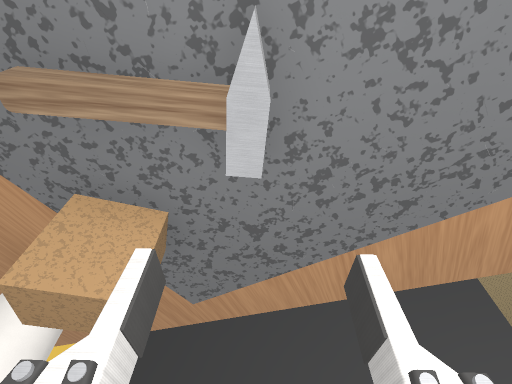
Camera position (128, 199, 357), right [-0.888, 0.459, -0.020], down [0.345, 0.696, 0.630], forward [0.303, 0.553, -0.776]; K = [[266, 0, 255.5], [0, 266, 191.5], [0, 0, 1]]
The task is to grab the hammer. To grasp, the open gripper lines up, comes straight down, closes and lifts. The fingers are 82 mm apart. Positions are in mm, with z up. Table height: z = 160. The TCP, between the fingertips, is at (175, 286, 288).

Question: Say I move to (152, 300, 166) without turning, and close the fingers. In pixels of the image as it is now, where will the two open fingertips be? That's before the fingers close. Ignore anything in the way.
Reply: (240, 138) and (343, 140)

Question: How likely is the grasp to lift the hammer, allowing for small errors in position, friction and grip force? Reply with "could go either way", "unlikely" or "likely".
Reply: unlikely

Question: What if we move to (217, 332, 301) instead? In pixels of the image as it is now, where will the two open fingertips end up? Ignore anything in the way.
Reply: (148, 352) and (300, 357)

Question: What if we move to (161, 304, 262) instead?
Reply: (218, 236) and (373, 240)

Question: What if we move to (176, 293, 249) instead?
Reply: (188, 215) and (334, 219)
